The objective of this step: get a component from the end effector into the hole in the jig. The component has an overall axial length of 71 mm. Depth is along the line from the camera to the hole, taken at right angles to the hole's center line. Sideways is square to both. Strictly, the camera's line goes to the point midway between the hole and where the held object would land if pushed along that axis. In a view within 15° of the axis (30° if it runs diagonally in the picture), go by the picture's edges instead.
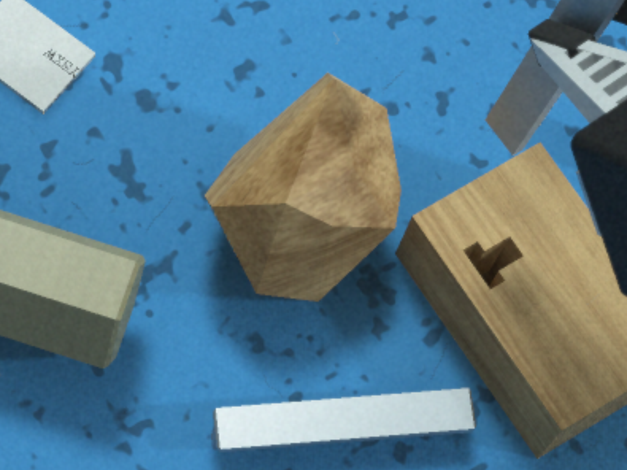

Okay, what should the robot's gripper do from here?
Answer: Tilt the component's tail end 3° to the left and 7° nearer to the camera, pivoting on its tip. Turn it 2° clockwise, as seen from its tail end. Move the component 12.1 mm to the right and 12.8 mm nearer to the camera. Then push it straight in.
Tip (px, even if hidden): (515,129)
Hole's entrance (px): (496,258)
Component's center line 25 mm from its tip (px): (551,74)
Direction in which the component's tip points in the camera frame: [-0.13, 0.30, 0.95]
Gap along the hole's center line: 41.0 mm
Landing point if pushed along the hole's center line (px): (478,199)
